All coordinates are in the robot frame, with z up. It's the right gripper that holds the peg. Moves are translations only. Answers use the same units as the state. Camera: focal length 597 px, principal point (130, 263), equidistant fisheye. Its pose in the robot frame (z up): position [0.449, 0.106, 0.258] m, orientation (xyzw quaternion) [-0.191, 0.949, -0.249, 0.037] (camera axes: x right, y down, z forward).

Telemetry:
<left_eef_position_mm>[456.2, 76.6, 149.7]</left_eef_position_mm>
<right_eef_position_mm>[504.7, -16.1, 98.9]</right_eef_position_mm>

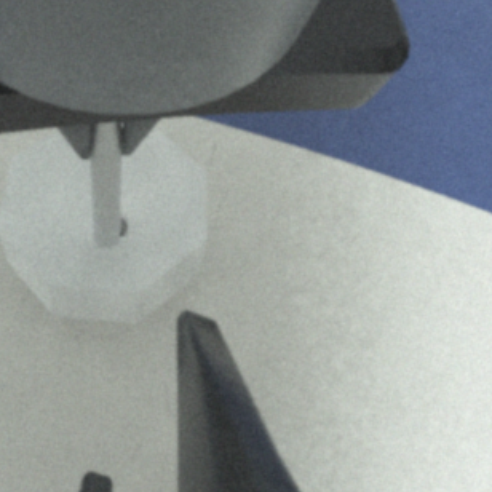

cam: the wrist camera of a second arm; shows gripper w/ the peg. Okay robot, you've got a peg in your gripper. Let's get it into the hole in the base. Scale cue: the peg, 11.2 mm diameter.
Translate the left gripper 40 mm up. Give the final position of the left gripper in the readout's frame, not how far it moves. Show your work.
Now at [456.2, 76.6, 149.7]
Move by [0.0, 0.0, 40.0]
x: 456.2 + 0.0 = 456.2
y: 76.6 + 0.0 = 76.6
z: 149.7 + 40.0 = 189.7
Answer: [456.2, 76.6, 189.7]
